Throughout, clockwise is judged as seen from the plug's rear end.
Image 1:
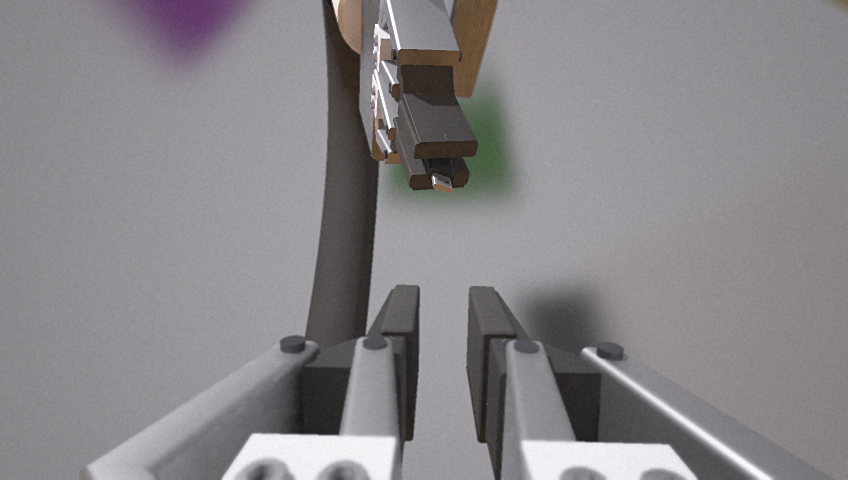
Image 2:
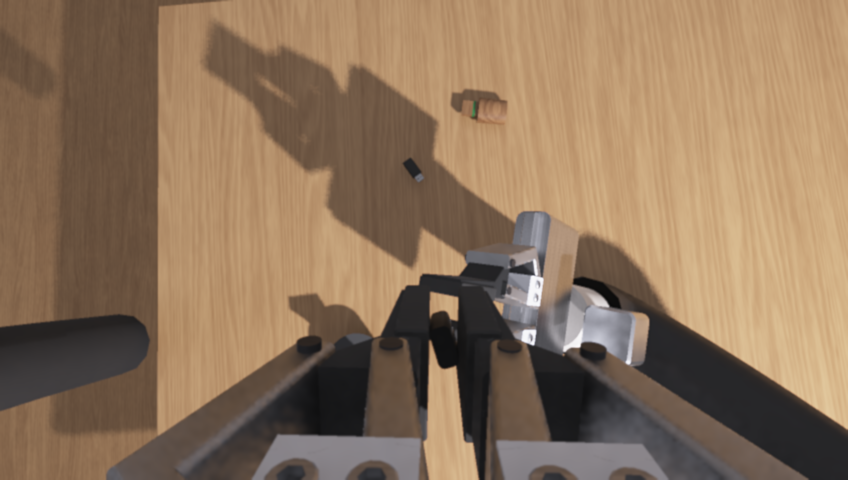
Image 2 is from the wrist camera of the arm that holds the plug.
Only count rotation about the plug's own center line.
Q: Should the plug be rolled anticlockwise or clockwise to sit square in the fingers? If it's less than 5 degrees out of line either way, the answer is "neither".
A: clockwise
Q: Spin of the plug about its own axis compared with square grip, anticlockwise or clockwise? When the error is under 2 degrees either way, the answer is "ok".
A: anticlockwise
